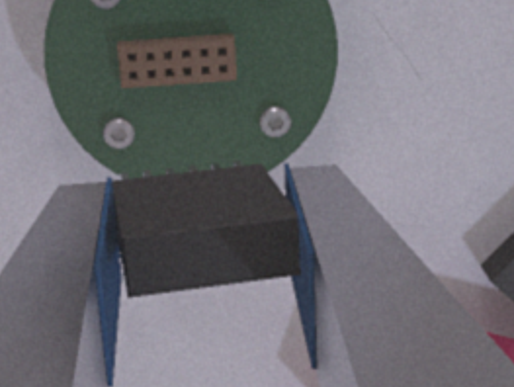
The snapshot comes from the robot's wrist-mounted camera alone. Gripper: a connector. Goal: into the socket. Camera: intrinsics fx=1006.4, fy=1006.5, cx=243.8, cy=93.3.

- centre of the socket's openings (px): (177,63)
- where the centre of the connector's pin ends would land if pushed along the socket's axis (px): (179,96)
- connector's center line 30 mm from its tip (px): (210,248)

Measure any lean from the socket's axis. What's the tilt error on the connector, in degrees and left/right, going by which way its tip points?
6° left

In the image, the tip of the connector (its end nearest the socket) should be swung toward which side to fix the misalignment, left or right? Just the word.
right
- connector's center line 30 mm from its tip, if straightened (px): (184,270)

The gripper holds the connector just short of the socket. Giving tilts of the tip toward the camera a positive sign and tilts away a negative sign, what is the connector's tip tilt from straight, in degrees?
-5°

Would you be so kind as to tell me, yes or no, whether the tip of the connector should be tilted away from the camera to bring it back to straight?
No
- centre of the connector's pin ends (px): (181,180)
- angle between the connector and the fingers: 10°

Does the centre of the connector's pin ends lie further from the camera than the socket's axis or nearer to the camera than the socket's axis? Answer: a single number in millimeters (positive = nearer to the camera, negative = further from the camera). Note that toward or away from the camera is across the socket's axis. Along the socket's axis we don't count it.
-6.7

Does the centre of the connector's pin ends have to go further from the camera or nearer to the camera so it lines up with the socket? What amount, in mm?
nearer, 6.7 mm
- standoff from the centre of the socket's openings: 43.2 mm
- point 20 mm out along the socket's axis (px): (178,94)
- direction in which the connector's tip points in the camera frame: [-0.18, -0.20, 0.96]
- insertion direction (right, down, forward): [-0.07, -0.30, 0.95]
